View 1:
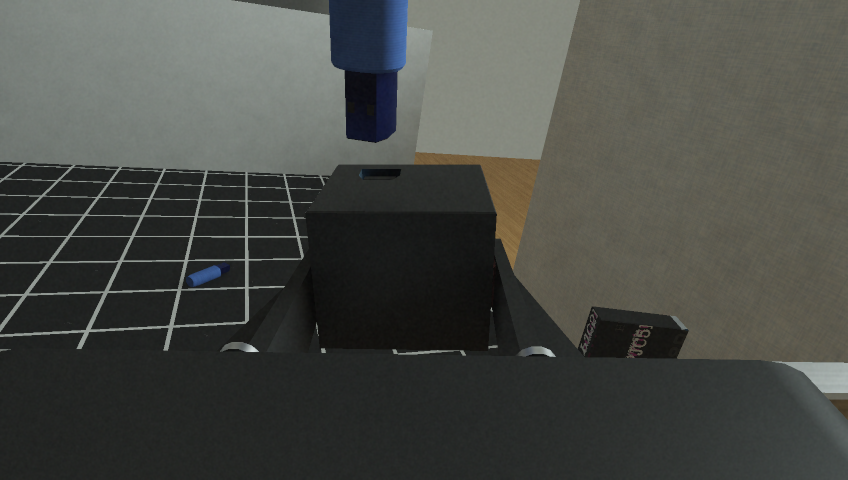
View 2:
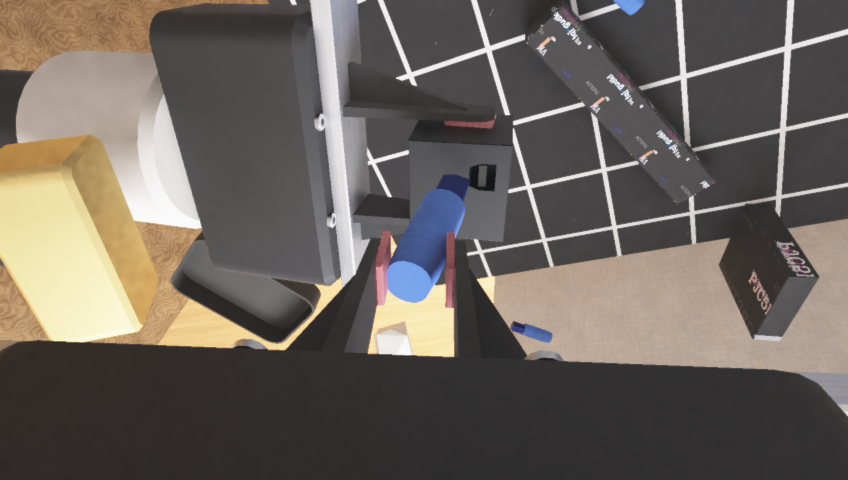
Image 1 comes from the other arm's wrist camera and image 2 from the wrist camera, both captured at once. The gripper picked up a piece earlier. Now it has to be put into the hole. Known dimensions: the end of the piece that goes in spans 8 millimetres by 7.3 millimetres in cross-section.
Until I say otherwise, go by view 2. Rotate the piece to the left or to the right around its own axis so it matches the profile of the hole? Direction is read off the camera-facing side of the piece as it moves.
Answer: left
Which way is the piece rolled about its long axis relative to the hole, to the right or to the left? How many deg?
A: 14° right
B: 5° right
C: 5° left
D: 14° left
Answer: A
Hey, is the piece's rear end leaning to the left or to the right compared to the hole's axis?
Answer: left
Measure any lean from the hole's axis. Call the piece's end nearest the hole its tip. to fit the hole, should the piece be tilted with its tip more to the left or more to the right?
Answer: left
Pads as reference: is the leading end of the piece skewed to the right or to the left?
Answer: right
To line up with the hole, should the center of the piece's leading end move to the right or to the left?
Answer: right
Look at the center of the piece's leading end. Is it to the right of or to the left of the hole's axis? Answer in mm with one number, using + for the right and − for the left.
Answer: -7.2
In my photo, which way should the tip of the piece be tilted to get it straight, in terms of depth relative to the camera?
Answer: Away from the camera
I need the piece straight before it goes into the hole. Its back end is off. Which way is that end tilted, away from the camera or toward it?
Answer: Away from the camera.
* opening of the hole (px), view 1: (379, 174)
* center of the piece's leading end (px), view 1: (368, 134)
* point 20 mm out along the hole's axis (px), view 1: (375, 69)
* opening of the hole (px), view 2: (482, 177)
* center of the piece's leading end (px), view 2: (453, 187)
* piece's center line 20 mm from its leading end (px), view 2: (434, 226)
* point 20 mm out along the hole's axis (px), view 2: (477, 210)
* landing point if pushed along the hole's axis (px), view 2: (457, 173)
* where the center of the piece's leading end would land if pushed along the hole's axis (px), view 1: (371, 184)
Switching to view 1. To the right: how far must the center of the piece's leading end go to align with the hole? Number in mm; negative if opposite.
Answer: +1.8
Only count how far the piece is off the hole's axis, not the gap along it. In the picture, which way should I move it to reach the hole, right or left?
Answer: right
